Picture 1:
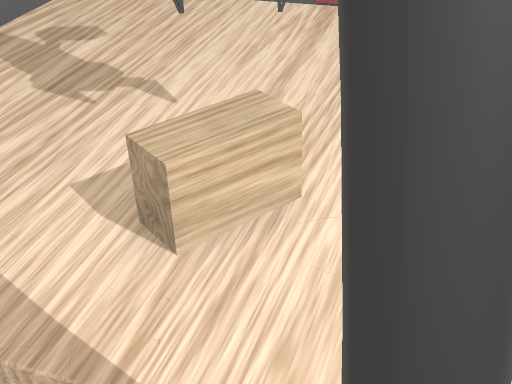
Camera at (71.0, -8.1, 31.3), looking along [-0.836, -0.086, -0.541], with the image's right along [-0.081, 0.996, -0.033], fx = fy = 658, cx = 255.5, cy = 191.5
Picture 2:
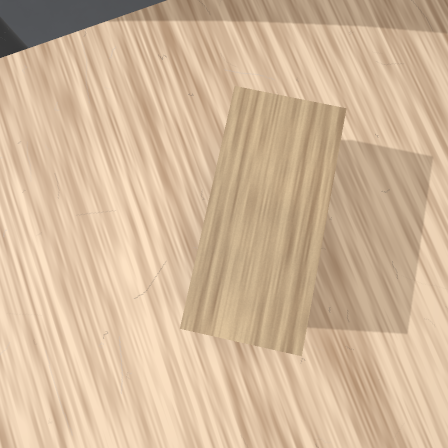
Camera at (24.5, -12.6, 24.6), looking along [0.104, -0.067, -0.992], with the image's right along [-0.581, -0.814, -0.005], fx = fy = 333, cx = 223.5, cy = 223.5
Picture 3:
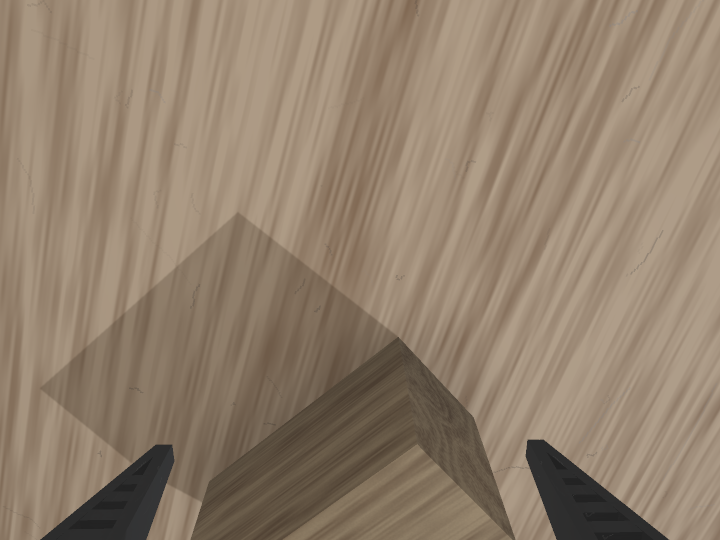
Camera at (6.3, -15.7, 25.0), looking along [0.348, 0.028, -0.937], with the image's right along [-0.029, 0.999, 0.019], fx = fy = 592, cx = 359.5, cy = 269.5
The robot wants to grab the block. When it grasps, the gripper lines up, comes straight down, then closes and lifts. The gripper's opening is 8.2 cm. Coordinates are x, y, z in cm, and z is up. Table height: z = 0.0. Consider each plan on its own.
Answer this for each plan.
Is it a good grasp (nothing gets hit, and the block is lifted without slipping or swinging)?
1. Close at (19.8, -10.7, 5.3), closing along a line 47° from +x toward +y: No
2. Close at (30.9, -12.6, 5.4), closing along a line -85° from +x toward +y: No
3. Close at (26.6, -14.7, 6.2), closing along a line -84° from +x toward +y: No
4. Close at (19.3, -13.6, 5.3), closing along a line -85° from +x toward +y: No
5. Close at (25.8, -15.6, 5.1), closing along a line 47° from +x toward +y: Yes
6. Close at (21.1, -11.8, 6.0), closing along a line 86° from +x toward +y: No
